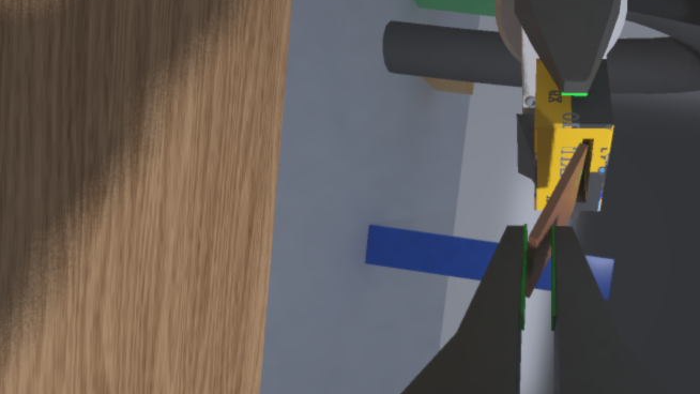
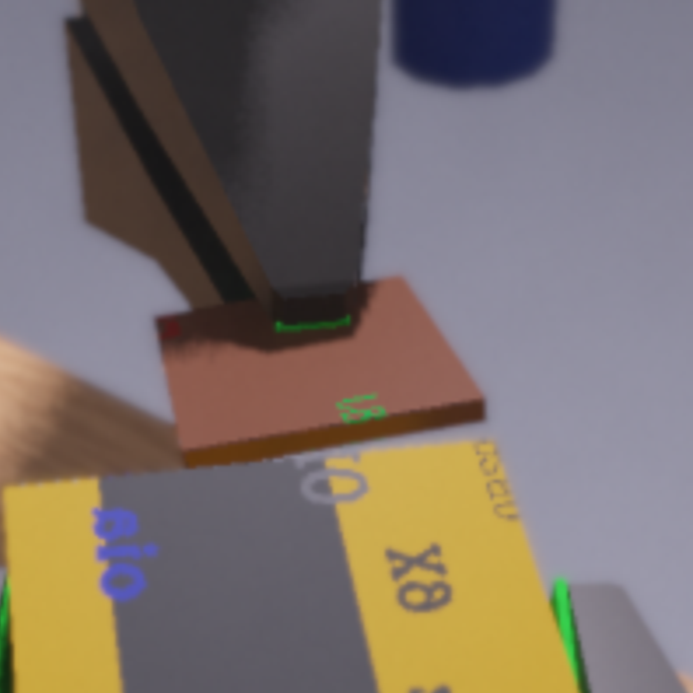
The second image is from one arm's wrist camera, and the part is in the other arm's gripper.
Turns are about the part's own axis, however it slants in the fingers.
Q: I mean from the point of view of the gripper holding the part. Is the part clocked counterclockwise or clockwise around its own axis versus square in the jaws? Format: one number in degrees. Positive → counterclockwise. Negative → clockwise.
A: -5
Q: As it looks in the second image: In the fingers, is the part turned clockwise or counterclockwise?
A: Counterclockwise
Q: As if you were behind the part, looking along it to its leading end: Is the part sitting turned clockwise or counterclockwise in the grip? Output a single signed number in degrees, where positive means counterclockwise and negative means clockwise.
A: -5
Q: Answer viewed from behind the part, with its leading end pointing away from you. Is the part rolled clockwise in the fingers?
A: Yes
